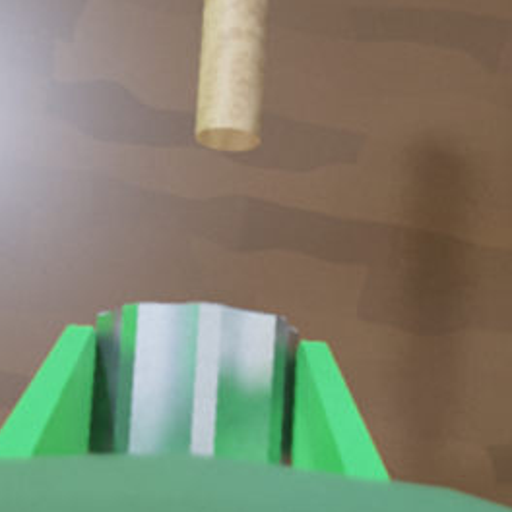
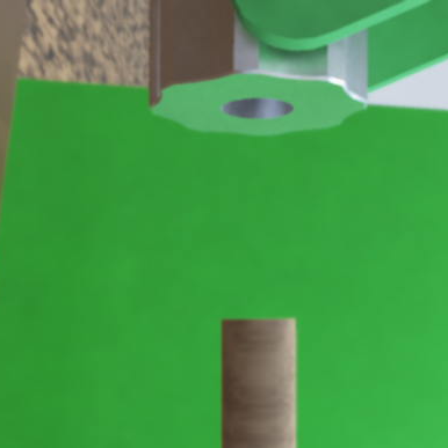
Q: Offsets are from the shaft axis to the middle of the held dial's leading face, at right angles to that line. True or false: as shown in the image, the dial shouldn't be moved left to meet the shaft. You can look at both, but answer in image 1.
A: True
